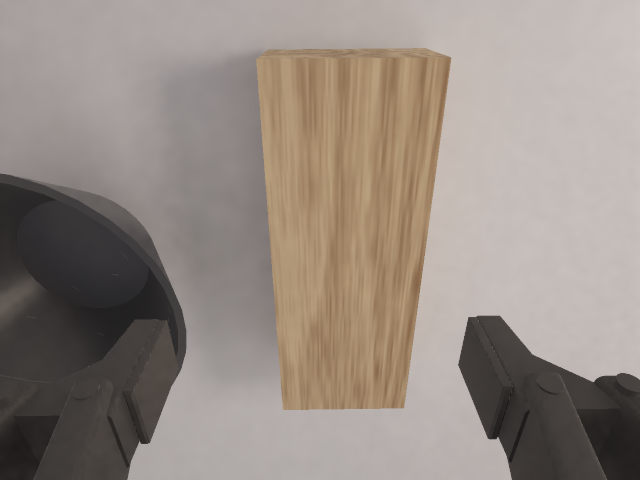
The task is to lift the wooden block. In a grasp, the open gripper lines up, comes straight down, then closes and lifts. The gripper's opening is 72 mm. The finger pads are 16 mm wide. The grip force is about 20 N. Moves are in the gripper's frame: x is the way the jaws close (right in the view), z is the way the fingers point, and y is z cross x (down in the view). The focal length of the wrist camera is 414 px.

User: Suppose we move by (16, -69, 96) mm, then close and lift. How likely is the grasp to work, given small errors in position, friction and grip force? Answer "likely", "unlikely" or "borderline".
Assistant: unlikely

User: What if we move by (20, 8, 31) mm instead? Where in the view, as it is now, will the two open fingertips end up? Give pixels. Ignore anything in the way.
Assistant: (269, 294) and (491, 291)

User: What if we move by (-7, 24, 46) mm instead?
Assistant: (202, 307) and (394, 305)

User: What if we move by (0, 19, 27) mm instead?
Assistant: (208, 328) and (427, 326)

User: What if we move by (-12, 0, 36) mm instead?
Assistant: (169, 265) and (390, 263)
